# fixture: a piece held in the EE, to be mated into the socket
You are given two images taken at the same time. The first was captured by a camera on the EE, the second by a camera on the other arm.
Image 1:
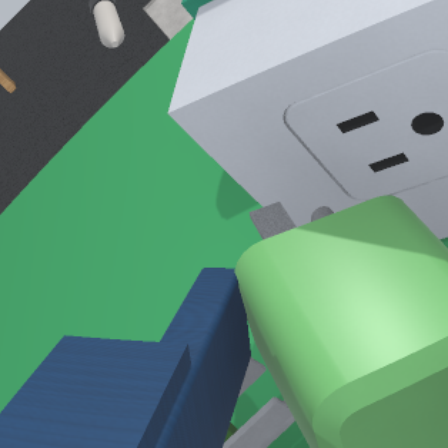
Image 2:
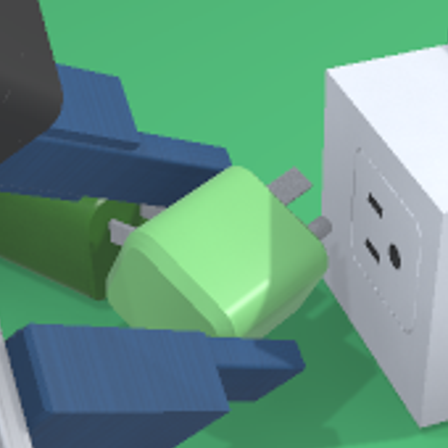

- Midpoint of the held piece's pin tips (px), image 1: (293, 224)
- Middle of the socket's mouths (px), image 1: (398, 134)
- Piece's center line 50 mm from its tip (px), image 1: (422, 408)
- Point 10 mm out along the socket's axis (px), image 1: (401, 176)
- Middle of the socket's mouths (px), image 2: (383, 241)
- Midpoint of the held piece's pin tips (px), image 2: (308, 206)
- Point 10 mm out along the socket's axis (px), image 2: (341, 251)
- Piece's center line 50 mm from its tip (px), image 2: (168, 309)
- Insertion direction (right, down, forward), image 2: [0.95, -0.23, 0.21]
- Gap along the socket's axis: 7.0 mm
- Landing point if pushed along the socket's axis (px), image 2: (335, 200)
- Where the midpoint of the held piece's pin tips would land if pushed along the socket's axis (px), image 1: (295, 197)
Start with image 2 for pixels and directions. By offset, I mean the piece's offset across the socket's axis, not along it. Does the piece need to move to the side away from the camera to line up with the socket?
No
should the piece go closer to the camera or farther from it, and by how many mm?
closer to the camera, 25.2 mm
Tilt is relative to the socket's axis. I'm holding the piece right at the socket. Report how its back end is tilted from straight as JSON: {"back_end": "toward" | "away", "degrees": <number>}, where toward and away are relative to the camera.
{"back_end": "toward", "degrees": 25}
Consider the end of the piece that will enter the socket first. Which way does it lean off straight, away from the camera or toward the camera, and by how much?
Away from the camera, 25°
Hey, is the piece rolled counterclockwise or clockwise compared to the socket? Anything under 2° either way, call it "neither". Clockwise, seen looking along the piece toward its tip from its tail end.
Clockwise
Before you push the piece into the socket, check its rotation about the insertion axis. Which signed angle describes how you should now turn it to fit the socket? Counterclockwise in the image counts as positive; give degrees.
+26°
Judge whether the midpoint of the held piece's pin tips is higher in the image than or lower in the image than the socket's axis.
Higher
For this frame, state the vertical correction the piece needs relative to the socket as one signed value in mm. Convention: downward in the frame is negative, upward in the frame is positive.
-11.6 mm
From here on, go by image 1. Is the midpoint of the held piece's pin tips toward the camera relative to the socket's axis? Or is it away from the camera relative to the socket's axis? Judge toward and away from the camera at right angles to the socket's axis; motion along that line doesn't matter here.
Away
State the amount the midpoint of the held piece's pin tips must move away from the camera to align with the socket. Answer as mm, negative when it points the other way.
-19.4
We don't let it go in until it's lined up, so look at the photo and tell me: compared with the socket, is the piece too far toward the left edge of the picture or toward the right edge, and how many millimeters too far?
Toward the left edge, 19.8 mm
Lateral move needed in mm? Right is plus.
19.8 mm
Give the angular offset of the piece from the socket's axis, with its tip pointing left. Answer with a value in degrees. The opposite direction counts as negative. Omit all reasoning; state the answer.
26
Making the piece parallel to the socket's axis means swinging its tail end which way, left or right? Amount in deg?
Left, 26°
